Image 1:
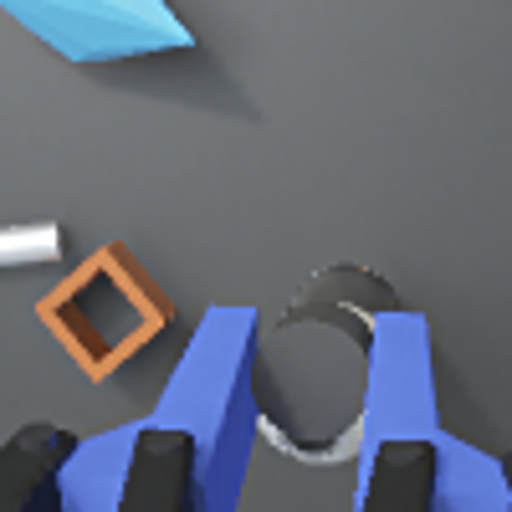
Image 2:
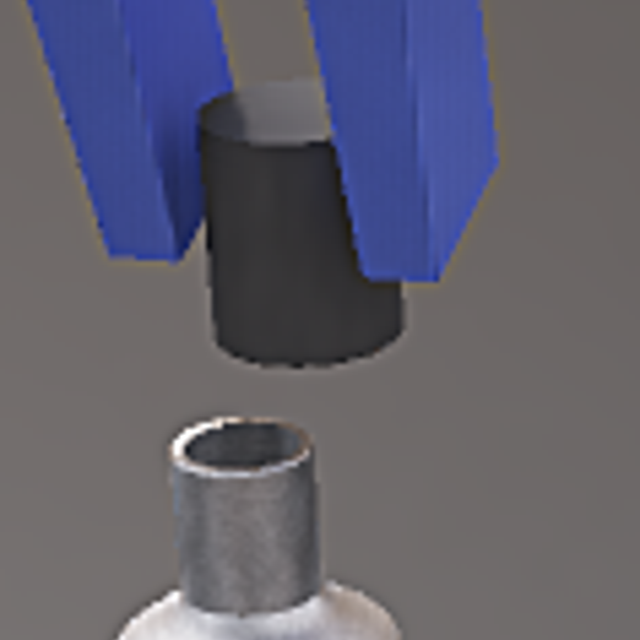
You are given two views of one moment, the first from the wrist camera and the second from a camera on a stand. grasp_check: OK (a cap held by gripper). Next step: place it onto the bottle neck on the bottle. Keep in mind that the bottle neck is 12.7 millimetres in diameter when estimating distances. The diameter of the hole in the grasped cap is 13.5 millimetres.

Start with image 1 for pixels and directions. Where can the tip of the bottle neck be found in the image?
(312, 422)
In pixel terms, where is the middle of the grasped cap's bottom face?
(323, 354)
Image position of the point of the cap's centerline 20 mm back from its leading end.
(311, 380)
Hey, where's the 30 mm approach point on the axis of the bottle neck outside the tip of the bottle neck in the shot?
(294, 476)
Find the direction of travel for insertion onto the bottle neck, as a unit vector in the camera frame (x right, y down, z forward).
[-0.04, -0.13, 0.99]
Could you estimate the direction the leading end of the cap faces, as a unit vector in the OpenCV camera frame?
[-0.04, -0.11, 0.99]
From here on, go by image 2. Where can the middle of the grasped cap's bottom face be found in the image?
(309, 333)
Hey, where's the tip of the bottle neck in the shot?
(241, 445)
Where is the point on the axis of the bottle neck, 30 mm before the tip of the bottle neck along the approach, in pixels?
(216, 120)
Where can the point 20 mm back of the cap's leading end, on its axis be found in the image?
(294, 117)
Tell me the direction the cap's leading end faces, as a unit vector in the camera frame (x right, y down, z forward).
[0.04, 0.87, 0.48]
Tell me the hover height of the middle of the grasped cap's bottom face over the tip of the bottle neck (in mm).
6 mm
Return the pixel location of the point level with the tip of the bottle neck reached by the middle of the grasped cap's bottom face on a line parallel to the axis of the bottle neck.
(313, 393)
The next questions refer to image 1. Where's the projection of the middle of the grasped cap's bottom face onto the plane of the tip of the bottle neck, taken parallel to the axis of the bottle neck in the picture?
(326, 347)
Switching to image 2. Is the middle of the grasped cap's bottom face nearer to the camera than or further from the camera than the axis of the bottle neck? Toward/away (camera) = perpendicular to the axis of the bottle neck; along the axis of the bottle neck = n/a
further
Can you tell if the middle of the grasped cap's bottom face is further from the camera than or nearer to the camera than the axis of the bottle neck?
further
